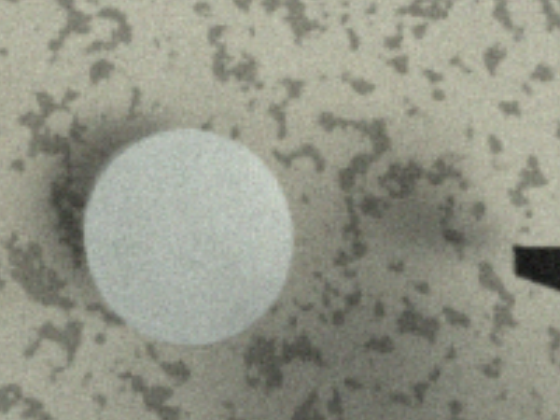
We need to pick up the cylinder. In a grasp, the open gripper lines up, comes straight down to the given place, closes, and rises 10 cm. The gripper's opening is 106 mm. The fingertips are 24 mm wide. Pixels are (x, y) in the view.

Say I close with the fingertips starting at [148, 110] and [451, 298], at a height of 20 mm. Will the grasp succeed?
No
